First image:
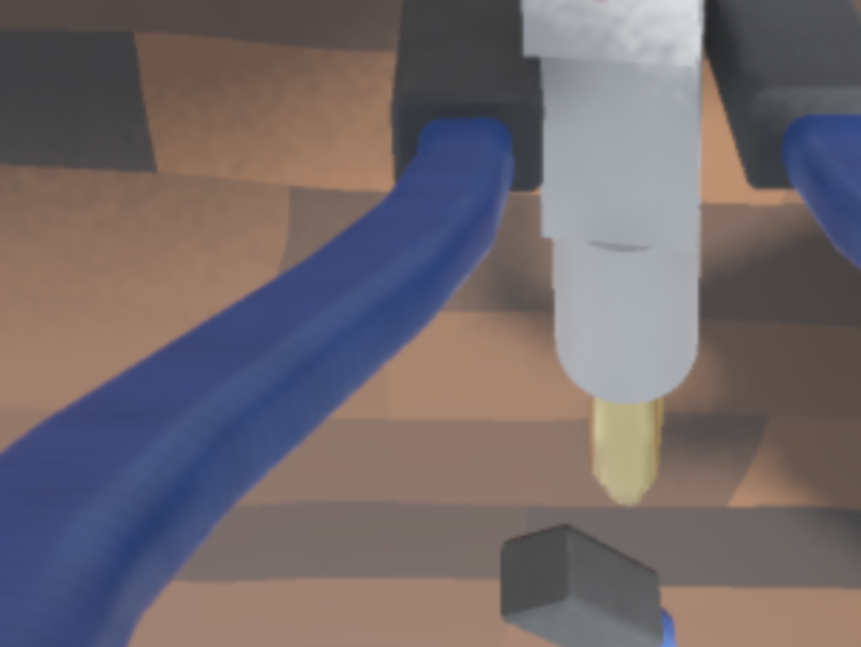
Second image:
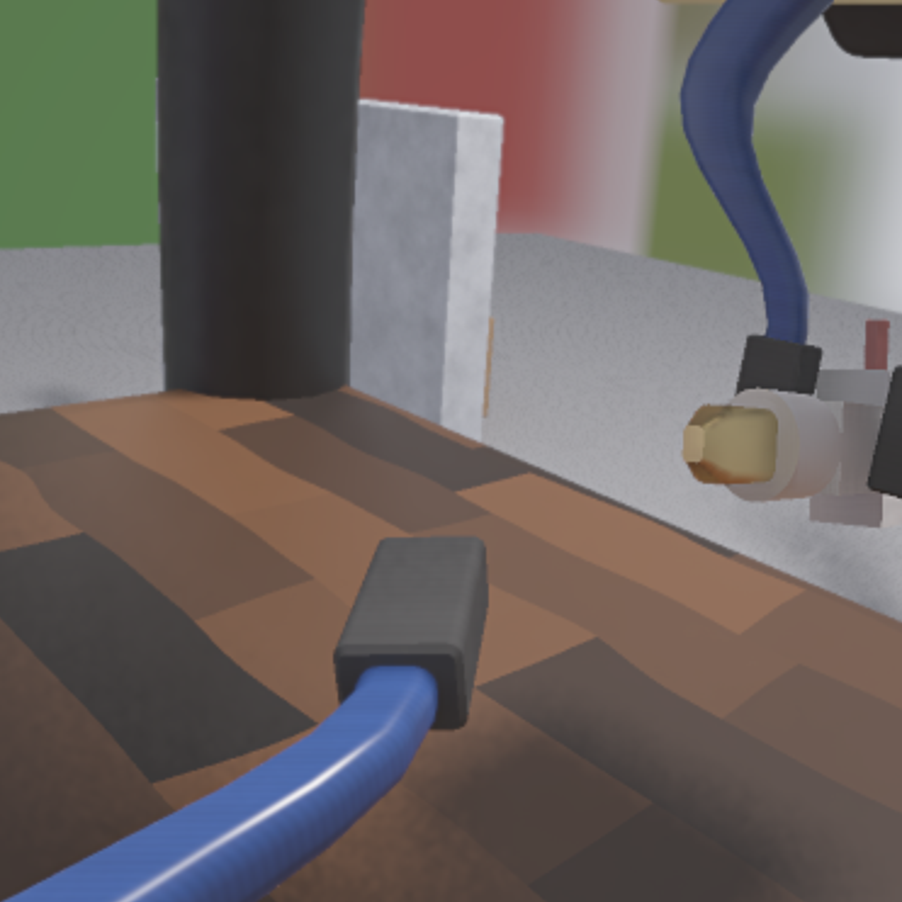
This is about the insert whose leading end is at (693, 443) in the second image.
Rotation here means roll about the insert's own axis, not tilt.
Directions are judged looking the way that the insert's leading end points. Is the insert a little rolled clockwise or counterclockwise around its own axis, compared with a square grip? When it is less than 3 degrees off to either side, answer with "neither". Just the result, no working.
clockwise
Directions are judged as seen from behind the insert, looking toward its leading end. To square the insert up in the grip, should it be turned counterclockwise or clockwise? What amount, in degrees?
counterclockwise, 11 degrees
